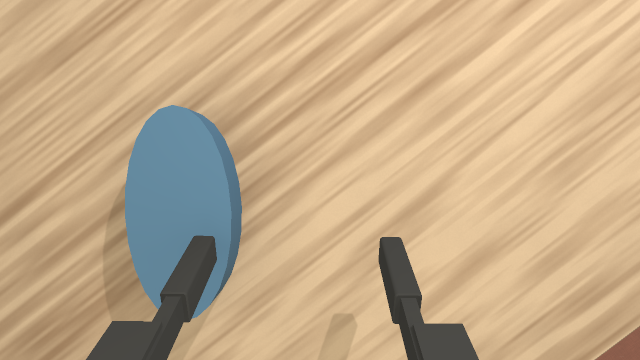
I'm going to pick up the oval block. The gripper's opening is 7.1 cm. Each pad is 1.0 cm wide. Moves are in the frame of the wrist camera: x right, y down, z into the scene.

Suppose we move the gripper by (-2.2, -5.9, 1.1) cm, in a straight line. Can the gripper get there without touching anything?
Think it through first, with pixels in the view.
Path of the gripper's tip: (297, 249) to (251, 117)
Height above the table: 2.8 cm to 1.6 cm
After 1.3 cm, a finger hits the oval block at (190, 231).
Answer: No.
